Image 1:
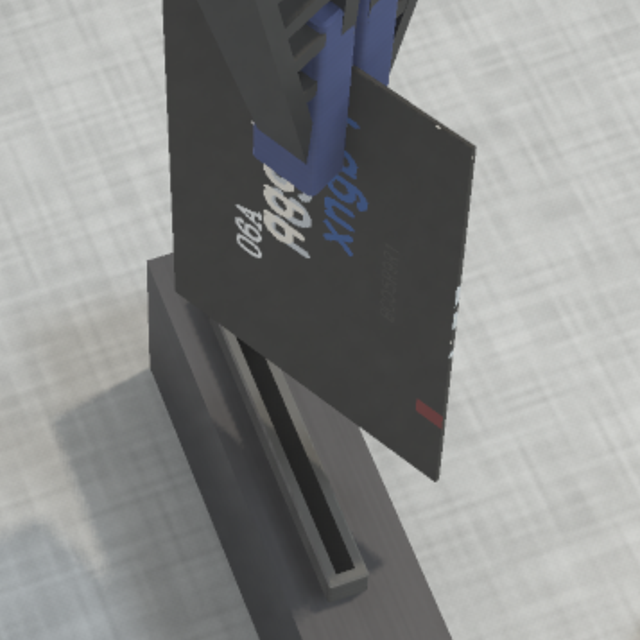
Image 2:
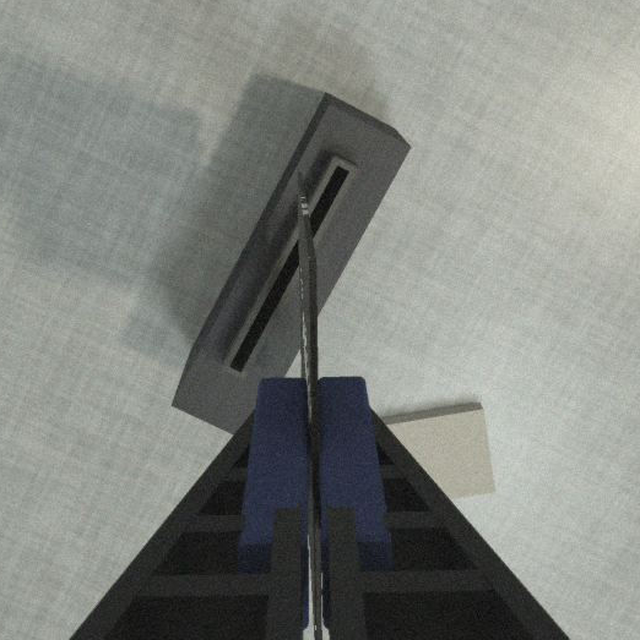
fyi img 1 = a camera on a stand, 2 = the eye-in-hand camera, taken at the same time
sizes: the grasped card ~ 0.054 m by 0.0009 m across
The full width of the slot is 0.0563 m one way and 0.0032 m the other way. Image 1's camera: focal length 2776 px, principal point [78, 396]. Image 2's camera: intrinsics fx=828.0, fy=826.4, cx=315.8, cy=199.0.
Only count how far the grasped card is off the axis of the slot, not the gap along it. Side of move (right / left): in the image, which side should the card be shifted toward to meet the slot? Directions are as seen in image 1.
Left

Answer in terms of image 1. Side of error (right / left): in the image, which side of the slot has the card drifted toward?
Right

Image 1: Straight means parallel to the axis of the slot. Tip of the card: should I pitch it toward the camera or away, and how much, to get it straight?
Away, 3°

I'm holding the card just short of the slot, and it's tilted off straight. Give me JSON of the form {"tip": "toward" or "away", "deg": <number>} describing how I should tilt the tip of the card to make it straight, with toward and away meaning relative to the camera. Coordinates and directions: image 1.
{"tip": "away", "deg": 3}

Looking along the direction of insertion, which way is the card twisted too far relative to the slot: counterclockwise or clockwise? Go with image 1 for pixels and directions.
counterclockwise

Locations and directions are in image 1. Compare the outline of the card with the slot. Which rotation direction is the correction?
Clockwise

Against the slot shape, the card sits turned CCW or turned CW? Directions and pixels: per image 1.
CCW

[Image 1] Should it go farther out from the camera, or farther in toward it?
Farther in toward the camera, 1.7 mm.
